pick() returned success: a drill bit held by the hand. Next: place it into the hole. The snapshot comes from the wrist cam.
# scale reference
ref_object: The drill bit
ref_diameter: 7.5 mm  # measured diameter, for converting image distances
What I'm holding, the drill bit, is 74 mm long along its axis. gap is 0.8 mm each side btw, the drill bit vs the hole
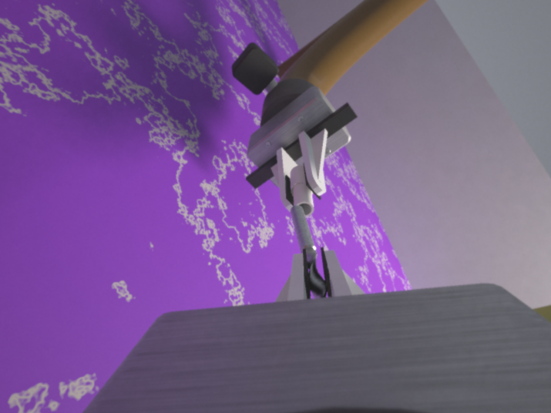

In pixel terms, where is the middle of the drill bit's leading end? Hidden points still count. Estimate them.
[296, 209]
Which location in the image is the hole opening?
[304, 209]
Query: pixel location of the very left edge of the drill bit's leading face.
[291, 210]
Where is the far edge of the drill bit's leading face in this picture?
[296, 213]
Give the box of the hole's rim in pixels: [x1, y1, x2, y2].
[296, 203, 311, 215]
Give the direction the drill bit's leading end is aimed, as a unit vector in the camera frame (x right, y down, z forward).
[-0.12, -0.55, 0.83]
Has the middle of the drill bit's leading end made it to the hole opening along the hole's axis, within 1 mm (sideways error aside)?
No
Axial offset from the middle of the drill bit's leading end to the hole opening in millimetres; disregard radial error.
4.6 mm
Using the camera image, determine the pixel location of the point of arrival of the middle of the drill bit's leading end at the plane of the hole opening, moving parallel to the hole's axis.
[296, 204]
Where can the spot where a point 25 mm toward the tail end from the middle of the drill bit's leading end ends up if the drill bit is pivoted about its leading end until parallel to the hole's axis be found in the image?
[298, 239]
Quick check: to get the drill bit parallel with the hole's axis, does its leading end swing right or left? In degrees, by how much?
Right, 7°
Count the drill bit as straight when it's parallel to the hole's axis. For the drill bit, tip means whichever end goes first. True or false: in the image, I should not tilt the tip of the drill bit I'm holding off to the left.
True
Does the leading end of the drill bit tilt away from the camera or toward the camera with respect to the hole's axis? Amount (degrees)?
Toward, 1°
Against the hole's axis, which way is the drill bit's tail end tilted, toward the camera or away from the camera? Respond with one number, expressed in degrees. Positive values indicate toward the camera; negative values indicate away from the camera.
-1
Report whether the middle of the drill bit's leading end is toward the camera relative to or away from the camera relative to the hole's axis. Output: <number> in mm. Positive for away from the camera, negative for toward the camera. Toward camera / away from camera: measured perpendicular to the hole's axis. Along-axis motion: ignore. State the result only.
-3.8
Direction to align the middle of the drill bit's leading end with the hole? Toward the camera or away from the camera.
Away
